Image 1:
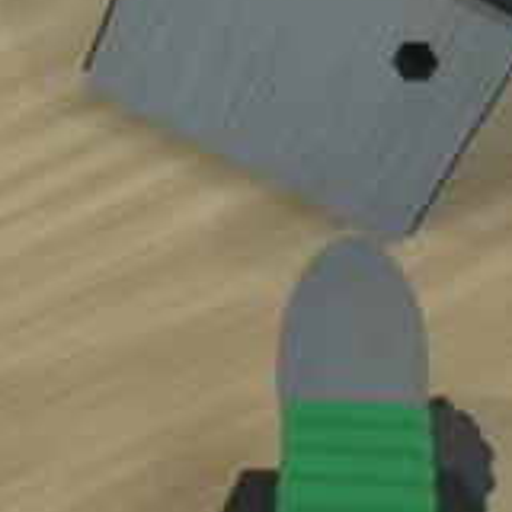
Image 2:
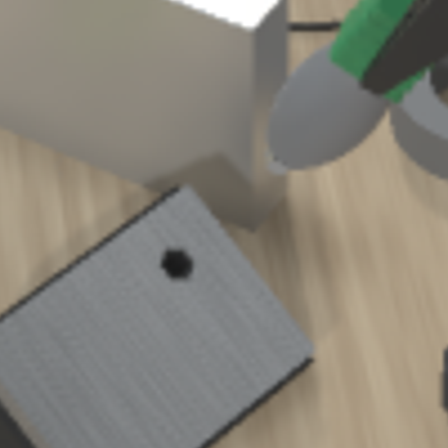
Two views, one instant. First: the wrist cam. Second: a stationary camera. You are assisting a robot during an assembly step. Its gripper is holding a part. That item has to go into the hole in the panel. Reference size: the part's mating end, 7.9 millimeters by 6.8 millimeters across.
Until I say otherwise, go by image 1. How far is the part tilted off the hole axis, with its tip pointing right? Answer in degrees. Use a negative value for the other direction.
-9

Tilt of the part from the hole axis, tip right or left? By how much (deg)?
9° left

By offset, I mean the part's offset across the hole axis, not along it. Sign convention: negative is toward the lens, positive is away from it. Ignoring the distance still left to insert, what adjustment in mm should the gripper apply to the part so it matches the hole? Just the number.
1.9

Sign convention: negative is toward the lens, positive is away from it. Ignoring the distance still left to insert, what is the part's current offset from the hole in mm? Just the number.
-1.9

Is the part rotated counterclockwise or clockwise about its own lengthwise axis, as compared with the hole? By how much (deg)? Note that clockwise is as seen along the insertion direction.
22° counterclockwise

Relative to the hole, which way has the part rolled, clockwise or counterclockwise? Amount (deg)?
22° counterclockwise
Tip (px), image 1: (352, 243)
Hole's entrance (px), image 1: (415, 62)
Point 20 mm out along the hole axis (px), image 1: (401, 109)
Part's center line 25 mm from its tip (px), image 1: (352, 344)
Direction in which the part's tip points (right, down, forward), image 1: [0.00, -0.54, 0.84]
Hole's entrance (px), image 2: (177, 264)
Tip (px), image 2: (276, 164)
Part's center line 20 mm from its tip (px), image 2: (315, 120)
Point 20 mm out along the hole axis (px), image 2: (207, 237)
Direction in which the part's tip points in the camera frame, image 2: [-0.47, 0.55, 0.69]
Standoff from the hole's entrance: 68.9 mm
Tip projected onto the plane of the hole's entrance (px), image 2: (168, 262)
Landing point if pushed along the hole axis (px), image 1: (411, 51)

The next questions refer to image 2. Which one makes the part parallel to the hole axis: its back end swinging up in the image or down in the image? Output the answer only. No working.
Down
